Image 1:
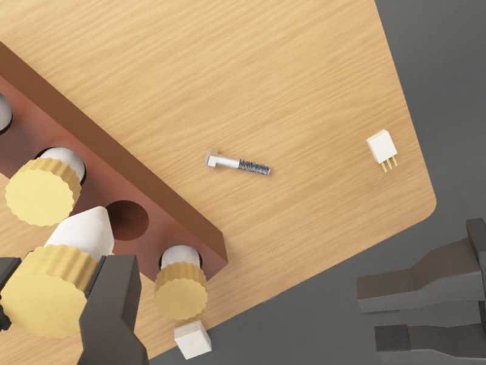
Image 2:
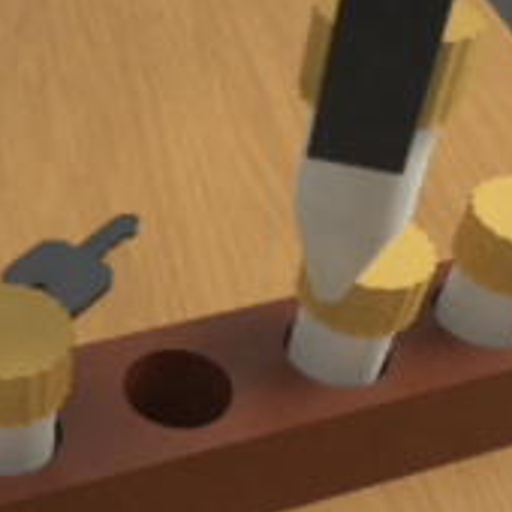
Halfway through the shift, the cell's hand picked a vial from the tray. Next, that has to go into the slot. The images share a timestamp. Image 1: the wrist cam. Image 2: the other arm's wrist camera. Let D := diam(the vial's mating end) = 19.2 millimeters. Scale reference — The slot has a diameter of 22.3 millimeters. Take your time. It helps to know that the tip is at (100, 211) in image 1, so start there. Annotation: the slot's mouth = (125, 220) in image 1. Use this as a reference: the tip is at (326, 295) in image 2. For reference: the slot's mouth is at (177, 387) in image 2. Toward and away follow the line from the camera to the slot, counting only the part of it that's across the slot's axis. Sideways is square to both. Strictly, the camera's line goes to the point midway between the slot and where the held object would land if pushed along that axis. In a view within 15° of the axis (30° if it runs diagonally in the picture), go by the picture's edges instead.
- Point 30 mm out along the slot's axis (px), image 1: (115, 258)
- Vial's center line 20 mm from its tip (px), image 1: (82, 244)
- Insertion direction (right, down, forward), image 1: [-0.15, -0.41, 0.90]
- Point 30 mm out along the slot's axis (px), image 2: (200, 272)
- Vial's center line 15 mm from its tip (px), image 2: (346, 217)
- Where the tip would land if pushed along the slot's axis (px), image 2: (288, 412)
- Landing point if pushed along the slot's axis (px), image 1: (113, 178)
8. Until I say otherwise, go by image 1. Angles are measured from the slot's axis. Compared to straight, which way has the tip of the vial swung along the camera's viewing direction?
Toward the camera
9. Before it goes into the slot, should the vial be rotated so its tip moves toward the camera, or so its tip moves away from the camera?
It should be rotated so its tip moves away from the camera.
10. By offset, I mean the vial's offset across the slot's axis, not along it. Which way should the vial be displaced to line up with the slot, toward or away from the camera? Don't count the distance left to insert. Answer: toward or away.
away
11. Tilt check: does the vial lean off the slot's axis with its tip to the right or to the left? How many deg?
Right, 6 deg
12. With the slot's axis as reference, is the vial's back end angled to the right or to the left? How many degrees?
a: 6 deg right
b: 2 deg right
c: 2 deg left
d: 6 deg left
d
